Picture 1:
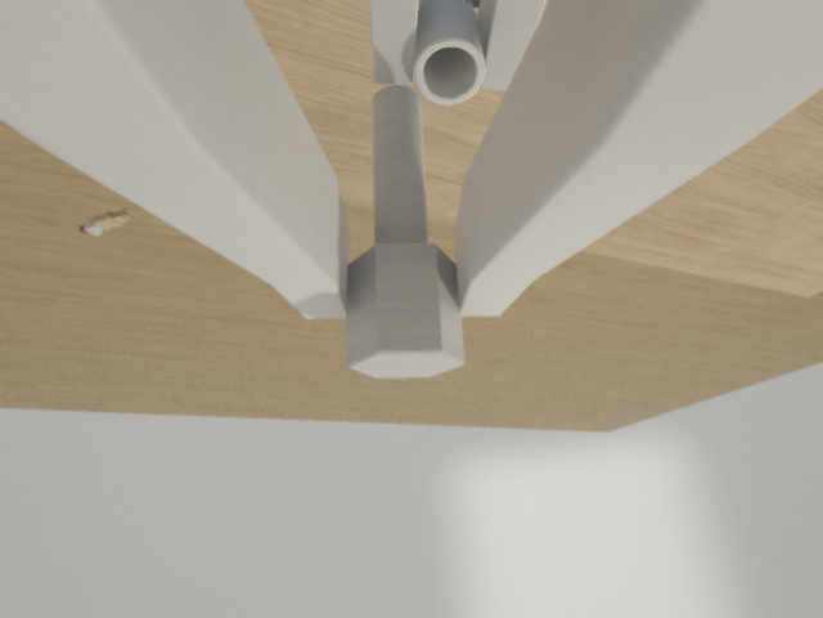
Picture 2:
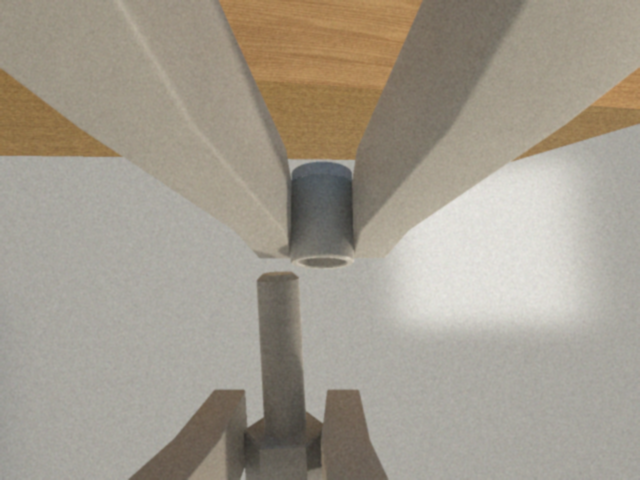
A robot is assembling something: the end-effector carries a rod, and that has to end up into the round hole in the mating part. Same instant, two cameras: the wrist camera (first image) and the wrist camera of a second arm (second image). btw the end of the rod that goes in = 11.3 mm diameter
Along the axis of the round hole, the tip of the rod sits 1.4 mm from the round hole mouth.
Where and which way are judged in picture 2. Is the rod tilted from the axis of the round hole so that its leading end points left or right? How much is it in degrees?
left, 3.3 degrees

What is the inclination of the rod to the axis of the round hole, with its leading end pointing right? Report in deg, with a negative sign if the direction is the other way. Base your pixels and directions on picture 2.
-3.3

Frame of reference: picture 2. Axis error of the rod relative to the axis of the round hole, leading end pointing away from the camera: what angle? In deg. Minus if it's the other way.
-17.8

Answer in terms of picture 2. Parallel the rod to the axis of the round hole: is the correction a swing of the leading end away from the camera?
yes

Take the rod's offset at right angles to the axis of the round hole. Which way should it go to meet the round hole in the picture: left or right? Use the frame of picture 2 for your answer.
Right

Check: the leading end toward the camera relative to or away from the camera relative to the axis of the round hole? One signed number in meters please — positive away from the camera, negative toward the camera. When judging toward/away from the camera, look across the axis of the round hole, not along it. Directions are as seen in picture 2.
0.006

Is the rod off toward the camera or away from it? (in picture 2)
away

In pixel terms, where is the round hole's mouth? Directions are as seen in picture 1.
(449, 73)

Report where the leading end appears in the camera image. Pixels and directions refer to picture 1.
(396, 97)

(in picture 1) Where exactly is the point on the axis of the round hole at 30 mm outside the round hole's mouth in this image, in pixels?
(459, 158)

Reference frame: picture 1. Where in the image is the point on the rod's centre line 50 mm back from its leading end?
(403, 301)

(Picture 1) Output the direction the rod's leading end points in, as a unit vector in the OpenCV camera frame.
[-0.04, -0.94, 0.33]

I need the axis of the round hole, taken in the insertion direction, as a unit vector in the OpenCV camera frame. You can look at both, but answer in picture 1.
[-0.02, -0.79, 0.61]

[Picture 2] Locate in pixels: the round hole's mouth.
(322, 263)

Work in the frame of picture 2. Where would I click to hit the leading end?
(277, 273)

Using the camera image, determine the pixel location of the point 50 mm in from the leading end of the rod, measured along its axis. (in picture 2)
(287, 457)

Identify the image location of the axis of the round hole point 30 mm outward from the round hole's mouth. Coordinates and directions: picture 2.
(322, 388)

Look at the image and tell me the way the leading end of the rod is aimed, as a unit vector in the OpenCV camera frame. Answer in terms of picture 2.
[-0.05, -1.00, -0.05]

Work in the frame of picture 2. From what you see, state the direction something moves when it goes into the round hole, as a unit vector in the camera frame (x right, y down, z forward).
[0.00, -0.97, 0.26]

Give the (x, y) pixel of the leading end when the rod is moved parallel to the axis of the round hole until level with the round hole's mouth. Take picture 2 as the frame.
(277, 267)

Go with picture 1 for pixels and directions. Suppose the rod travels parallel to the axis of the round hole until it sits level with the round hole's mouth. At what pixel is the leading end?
(396, 94)

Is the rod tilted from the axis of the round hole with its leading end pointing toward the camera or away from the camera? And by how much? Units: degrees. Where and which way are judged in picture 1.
toward, 18.1 degrees

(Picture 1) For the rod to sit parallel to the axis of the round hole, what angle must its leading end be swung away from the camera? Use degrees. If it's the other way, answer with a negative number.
18.1
